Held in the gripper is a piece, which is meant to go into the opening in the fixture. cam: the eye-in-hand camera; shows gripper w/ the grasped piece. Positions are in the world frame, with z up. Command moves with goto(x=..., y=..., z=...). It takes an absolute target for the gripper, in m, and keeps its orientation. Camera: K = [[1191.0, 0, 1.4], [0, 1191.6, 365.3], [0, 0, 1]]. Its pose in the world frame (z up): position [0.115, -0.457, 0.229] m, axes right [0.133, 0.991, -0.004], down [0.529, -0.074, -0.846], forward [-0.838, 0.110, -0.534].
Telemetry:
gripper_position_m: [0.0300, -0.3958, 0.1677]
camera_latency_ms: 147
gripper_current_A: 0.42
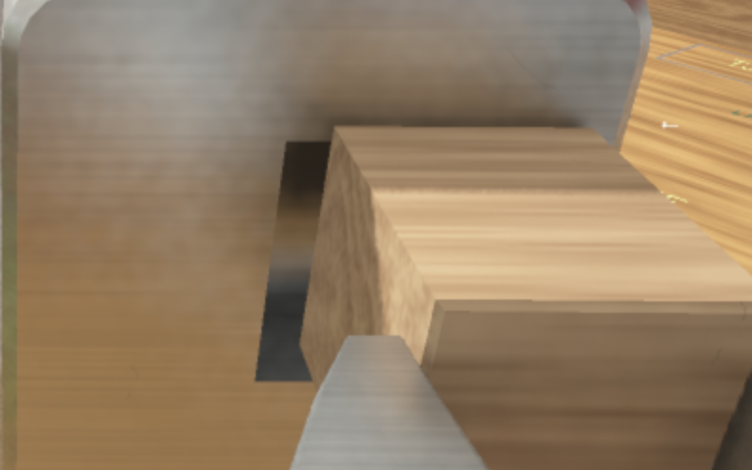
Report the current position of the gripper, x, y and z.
[0.0300, -0.3958, 0.1677]

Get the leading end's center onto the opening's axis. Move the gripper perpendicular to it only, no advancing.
goto(x=0.0296, y=-0.3986, z=0.1637)
